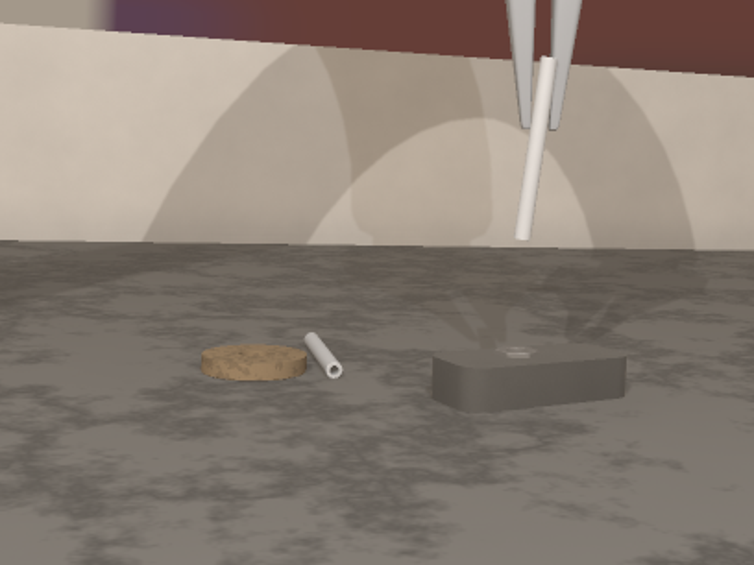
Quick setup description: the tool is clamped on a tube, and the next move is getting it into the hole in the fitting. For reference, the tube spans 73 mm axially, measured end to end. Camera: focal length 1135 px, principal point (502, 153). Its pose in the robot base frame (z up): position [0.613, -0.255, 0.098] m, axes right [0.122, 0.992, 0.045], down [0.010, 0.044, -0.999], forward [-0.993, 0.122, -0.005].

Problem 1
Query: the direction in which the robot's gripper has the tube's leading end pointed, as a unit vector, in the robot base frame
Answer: [0.00, -0.11, -0.99]
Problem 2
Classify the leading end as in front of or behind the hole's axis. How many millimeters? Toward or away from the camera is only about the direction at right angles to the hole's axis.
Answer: Unclear from this view: somewhere between 15 mm in front and 3 mm behind. I'd look again from closer, or from another side.
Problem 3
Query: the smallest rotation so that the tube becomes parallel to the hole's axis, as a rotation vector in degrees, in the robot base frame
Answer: [6, 0, 0]
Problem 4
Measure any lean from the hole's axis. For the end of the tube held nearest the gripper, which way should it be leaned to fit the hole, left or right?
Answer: left
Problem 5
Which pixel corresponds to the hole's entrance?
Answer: (516, 349)
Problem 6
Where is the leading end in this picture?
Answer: (521, 239)
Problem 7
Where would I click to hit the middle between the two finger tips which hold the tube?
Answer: (539, 129)
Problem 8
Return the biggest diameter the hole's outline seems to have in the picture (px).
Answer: 22 px
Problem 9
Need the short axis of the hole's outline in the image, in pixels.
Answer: 4 px
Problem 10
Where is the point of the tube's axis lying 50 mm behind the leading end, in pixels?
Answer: (540, 114)
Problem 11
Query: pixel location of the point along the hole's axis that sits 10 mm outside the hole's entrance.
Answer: (518, 324)
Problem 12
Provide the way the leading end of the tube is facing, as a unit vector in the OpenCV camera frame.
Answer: [-0.15, 0.99, -0.01]
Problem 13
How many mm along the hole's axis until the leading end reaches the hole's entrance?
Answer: 44 mm
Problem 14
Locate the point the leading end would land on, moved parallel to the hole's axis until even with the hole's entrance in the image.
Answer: (516, 350)
